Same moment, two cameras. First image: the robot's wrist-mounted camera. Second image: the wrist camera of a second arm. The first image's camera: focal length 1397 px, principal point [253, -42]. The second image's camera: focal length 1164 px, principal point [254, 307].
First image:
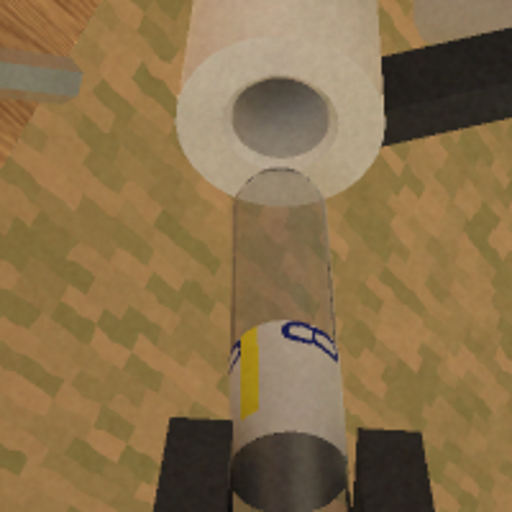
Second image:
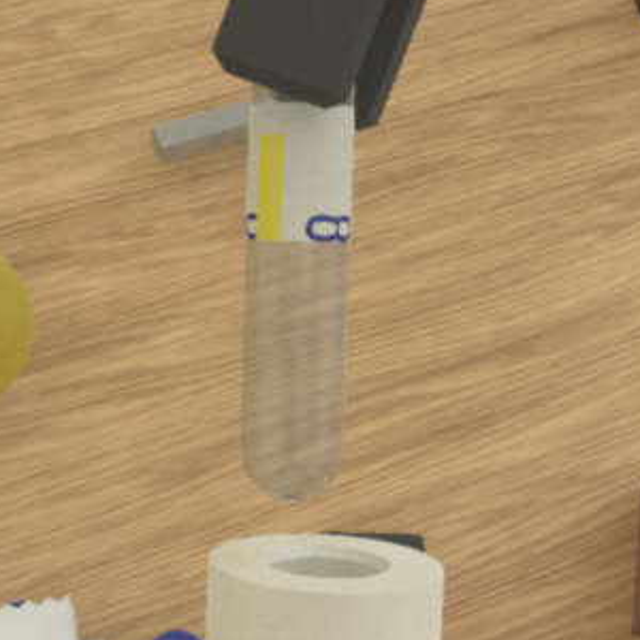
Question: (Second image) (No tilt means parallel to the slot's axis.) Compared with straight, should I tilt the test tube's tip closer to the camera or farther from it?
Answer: Closer to the camera.
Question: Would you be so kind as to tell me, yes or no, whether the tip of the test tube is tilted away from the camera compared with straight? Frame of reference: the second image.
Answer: Yes
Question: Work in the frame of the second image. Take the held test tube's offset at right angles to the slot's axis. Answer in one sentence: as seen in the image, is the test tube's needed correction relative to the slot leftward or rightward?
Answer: Its needed correction is rightward.
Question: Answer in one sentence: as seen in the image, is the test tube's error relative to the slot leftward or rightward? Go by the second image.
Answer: Its error is leftward.
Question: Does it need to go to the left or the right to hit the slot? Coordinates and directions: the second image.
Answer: right
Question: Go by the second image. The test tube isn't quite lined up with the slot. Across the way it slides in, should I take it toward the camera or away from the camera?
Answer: toward
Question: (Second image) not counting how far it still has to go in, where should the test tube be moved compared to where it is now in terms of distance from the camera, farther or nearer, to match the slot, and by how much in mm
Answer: nearer, 1 mm
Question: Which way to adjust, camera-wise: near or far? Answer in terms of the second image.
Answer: Near.
